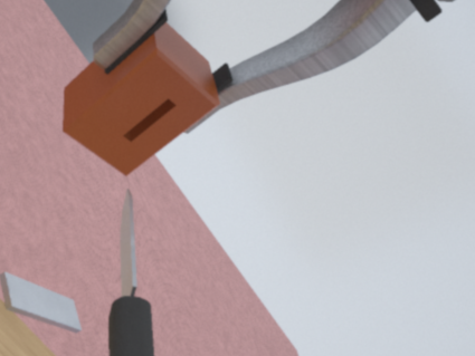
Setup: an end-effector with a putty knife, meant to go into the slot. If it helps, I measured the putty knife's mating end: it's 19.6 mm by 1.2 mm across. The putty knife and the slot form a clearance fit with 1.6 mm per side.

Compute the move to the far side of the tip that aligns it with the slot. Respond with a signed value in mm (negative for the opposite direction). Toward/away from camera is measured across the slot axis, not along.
-11.6
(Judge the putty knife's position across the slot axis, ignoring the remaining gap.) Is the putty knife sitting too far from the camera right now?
Yes
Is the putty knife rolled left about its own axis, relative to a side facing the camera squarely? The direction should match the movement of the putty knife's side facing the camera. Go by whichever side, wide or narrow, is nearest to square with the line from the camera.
no
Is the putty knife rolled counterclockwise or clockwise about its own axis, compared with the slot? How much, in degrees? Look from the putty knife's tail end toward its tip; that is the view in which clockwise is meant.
counterclockwise, 36°
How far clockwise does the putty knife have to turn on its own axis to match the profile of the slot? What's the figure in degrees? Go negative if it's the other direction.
36
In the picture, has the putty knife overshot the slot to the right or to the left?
It has overshot to the left.
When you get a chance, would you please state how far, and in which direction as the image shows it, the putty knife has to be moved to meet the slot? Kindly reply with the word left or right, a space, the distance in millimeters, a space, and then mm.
right 11.0 mm
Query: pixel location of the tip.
[125, 200]
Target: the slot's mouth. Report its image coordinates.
[149, 120]
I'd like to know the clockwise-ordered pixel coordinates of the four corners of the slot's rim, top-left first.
[122, 135], [168, 98], [176, 105], [131, 142]
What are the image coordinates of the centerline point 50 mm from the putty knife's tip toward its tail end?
[129, 322]
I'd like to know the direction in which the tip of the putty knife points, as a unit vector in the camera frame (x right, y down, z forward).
[0.00, -0.70, 0.72]
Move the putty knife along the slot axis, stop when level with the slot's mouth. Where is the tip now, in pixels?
[121, 148]
